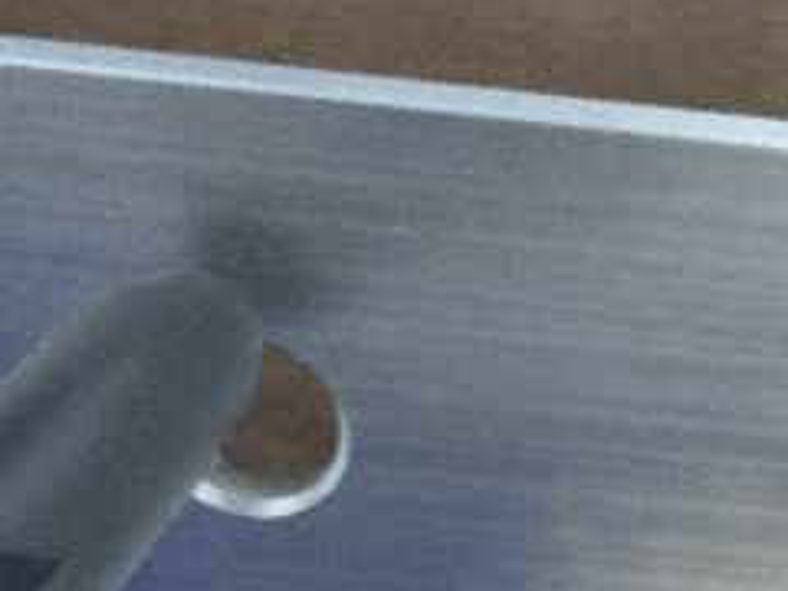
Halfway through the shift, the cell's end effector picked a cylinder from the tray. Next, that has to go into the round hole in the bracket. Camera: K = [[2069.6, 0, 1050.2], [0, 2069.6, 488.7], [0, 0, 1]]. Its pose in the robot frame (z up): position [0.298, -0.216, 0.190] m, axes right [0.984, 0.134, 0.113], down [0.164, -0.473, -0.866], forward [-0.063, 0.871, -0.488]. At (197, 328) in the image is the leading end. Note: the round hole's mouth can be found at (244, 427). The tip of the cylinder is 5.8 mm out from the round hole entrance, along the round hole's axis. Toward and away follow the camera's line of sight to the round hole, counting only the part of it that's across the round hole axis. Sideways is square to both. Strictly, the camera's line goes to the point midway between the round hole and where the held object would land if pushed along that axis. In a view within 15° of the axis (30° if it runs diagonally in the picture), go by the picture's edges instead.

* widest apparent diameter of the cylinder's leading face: 136 px
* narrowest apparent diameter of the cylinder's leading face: 108 px
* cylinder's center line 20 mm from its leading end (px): (89, 449)
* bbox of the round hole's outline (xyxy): [151, 344, 336, 506]
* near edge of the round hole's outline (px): (293, 366)
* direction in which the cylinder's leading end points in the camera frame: [0.01, -0.48, 0.88]
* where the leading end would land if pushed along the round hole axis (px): (224, 297)
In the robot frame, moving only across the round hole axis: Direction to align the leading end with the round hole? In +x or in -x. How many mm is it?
0.7 mm +x
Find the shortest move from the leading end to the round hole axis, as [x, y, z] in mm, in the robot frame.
[0.7, 0.1, -11.6]
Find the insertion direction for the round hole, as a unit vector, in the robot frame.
[-0.13, 0.99, 0.00]
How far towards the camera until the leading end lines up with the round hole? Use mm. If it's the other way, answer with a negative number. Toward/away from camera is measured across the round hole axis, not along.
-9.0
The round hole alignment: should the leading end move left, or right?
right
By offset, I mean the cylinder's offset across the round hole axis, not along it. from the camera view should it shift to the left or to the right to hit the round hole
to the right
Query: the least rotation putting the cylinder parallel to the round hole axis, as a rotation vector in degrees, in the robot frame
[1, 0, 0]
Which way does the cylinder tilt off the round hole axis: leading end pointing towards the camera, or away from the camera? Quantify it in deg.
0°
